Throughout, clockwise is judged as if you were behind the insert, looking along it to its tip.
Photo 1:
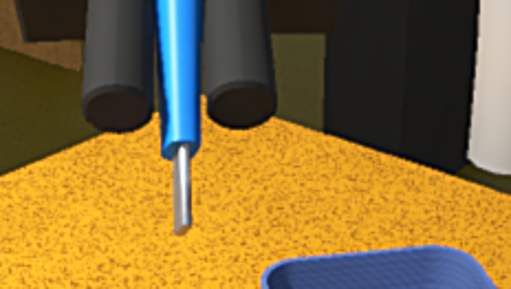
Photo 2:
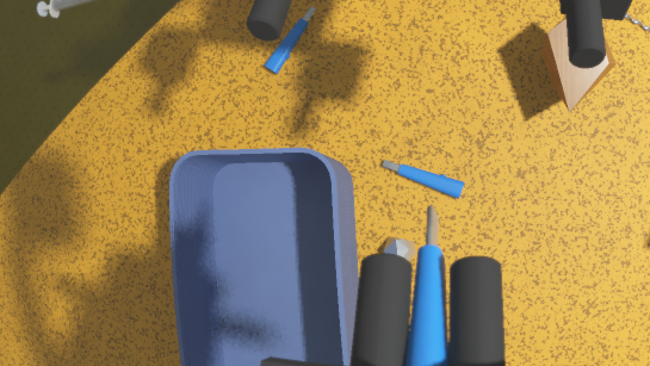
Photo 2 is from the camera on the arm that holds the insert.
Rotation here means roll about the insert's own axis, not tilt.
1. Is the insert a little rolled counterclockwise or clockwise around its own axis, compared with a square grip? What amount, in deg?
Counterclockwise, 16°
